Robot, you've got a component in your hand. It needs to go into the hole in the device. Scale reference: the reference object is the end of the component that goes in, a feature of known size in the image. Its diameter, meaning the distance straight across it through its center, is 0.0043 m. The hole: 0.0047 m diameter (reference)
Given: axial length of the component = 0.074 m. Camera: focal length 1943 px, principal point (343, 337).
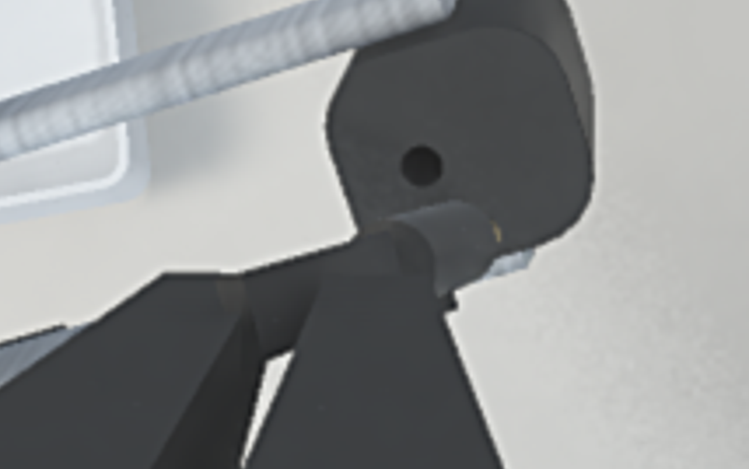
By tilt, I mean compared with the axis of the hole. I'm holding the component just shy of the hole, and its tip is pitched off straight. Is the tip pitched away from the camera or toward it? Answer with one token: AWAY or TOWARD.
AWAY

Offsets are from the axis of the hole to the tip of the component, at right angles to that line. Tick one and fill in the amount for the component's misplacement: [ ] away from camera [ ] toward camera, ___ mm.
Away from camera, 2.4 mm

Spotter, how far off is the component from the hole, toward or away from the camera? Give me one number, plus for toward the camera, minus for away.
-2.4 mm

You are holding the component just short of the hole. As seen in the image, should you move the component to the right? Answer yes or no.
No

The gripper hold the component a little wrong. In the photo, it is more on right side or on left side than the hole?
Right side

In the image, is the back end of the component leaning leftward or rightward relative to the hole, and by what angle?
Leftward, 12°

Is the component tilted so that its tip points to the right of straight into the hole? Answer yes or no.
yes
